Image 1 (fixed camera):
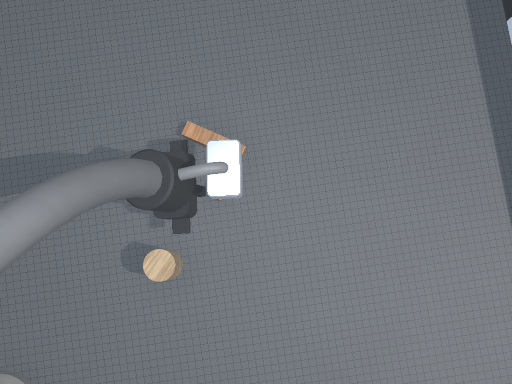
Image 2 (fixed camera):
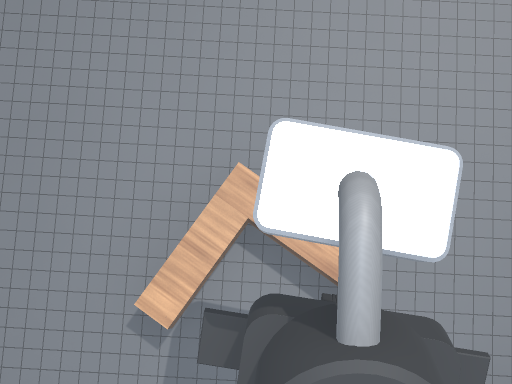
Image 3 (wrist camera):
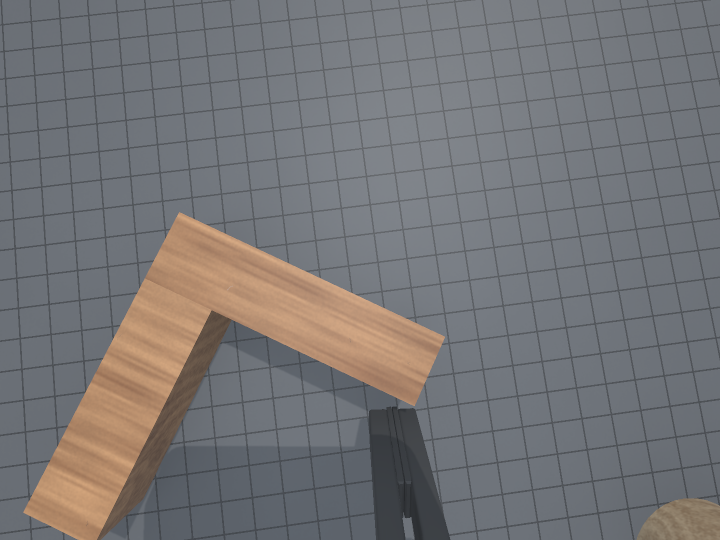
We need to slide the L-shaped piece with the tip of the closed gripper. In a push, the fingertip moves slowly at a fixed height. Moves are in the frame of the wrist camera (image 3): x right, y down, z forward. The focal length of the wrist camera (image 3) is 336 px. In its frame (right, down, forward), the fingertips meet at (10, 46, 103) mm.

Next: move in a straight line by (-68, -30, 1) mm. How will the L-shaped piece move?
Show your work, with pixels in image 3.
The push goes from (391, 421) to (170, 321).
In image 3, it goes mostly left.
The center of mass is at (231, 346).
The push's line passes through the center of mass.
Pushing left, through the center of mass, slides it with almost no turn.
Answer: It slides along with almost no turn.

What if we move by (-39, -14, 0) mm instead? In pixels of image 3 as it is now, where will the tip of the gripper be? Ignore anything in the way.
(262, 374)
